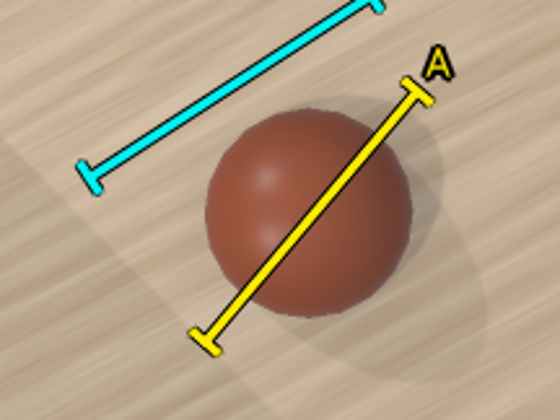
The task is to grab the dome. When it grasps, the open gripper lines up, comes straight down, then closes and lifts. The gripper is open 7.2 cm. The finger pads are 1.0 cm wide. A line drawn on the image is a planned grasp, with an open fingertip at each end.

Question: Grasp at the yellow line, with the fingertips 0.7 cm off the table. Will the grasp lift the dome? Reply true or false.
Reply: true
